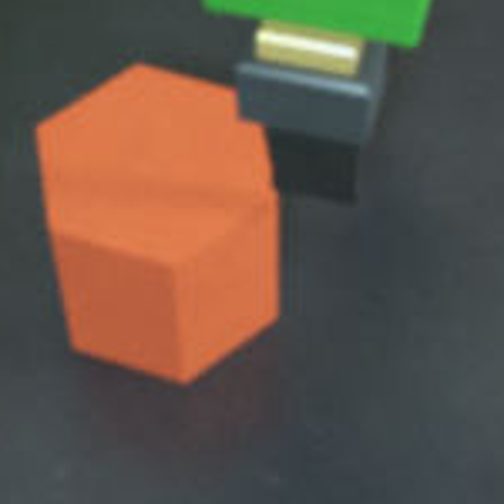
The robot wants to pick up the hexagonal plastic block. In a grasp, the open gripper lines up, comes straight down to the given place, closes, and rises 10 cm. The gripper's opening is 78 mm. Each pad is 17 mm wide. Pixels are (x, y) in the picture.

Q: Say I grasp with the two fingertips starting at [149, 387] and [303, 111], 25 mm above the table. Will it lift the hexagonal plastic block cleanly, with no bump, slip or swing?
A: Yes
